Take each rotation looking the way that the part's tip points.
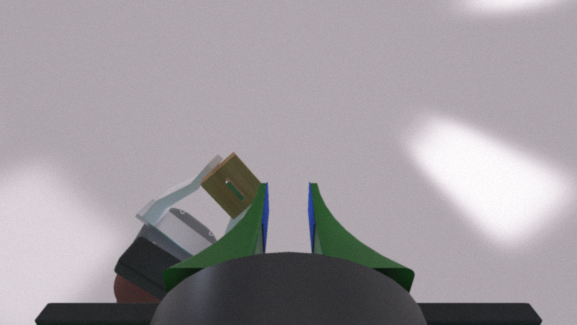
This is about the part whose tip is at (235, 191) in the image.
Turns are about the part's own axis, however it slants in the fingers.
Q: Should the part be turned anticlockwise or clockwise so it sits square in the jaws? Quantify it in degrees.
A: 10 deg clockwise
